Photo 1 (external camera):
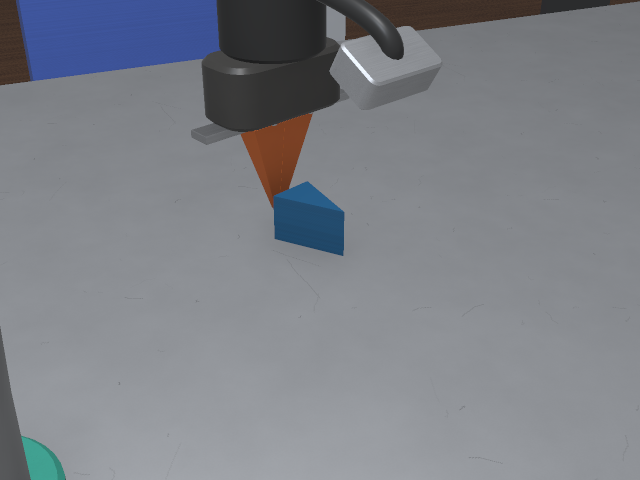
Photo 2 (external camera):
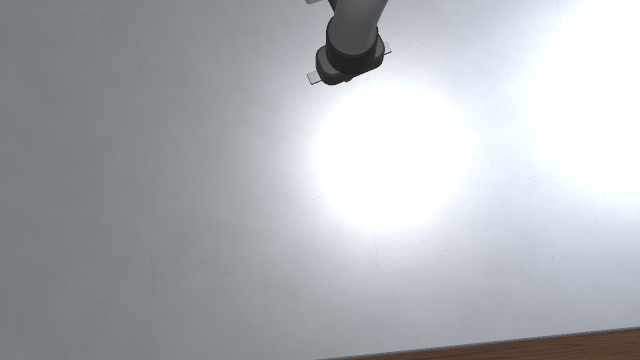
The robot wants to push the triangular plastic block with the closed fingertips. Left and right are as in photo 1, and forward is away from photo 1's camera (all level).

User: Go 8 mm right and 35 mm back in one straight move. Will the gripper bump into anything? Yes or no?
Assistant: Yes
